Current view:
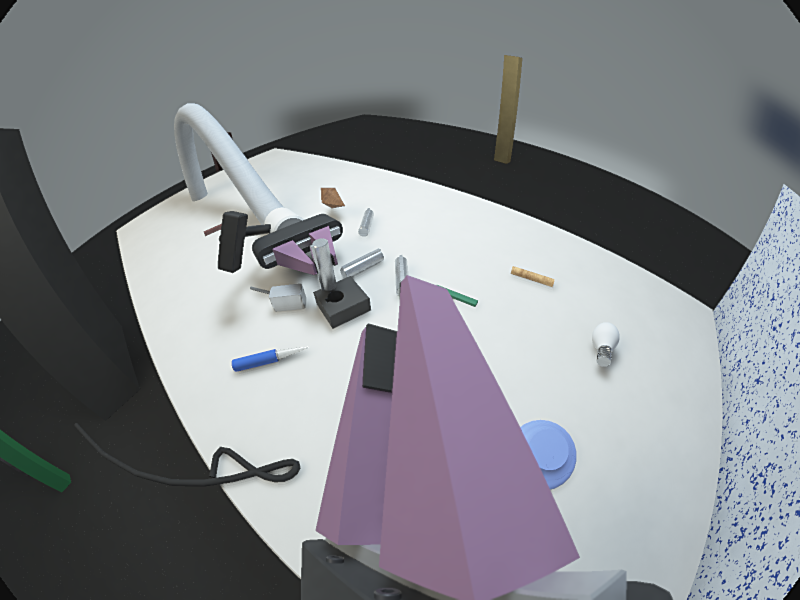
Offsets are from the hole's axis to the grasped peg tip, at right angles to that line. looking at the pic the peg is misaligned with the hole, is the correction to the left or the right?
to the right

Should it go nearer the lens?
Yes

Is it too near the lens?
No
